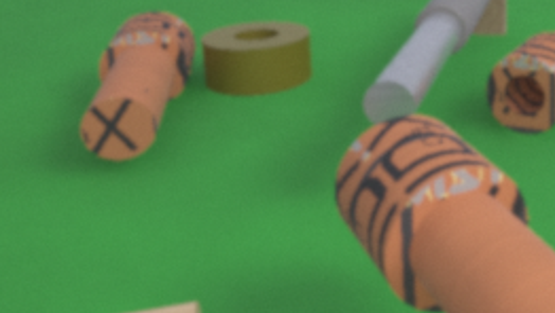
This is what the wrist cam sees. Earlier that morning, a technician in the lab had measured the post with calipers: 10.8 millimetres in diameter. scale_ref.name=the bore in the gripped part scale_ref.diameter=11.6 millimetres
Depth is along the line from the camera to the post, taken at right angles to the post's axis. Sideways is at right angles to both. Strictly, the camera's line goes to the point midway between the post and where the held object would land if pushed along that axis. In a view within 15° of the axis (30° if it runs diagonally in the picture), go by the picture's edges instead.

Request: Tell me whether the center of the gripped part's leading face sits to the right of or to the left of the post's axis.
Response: right
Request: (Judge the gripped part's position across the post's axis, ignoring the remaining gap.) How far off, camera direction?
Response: 6.2 mm too close to the camera.
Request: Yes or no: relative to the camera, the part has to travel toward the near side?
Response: No
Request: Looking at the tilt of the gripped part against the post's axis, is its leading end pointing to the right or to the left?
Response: left
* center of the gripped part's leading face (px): (401, 177)
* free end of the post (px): (389, 105)
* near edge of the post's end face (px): (401, 84)
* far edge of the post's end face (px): (377, 125)
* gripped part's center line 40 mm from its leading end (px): (513, 297)
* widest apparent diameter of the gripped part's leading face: 140 px
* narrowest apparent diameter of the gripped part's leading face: 112 px
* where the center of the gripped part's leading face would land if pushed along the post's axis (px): (440, 102)
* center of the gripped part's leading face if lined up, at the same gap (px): (336, 180)
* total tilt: 34°
